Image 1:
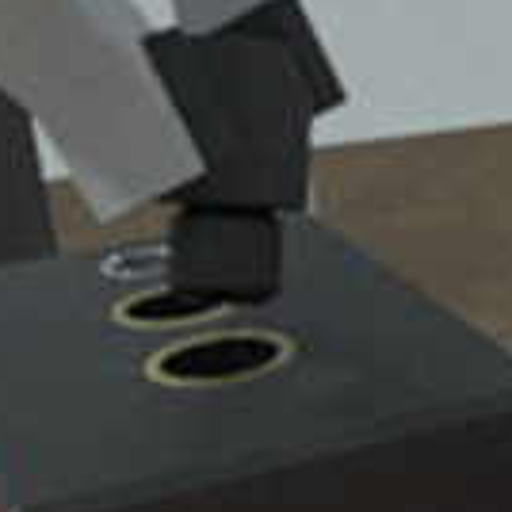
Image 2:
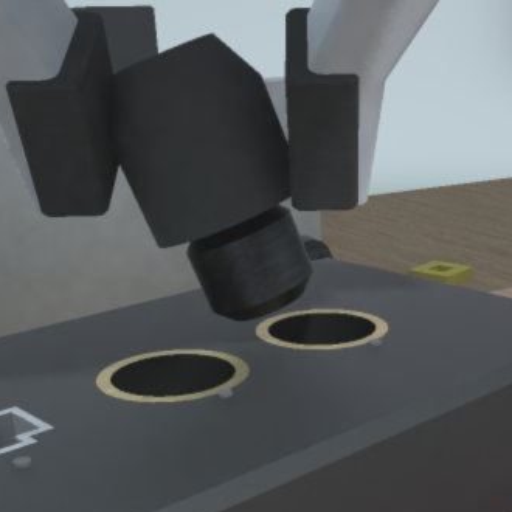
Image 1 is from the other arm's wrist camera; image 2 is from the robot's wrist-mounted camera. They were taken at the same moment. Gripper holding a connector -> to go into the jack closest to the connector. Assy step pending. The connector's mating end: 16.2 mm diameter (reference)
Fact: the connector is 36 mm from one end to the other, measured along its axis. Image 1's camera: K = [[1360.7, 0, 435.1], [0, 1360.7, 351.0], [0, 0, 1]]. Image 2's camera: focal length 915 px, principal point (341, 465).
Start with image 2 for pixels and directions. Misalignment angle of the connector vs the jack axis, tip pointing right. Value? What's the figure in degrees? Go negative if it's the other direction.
20

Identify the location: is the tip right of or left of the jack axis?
left

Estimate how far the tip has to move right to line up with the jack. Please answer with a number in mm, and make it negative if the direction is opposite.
7.9

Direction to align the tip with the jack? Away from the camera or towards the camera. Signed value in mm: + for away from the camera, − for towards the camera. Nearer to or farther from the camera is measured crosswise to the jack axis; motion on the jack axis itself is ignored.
2.8
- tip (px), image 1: (223, 304)
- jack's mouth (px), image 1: (219, 357)
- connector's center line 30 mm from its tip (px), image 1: (232, 90)
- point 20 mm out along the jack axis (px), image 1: (197, 215)
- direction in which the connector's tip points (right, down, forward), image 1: [-0.05, 1.00, 0.04]
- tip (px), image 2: (269, 304)
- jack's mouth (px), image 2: (322, 328)
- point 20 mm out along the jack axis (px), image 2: (318, 195)
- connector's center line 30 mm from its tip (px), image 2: (182, 102)
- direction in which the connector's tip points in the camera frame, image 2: [0.36, 0.84, 0.40]
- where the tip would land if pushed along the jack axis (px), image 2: (270, 335)
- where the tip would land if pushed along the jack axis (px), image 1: (228, 336)
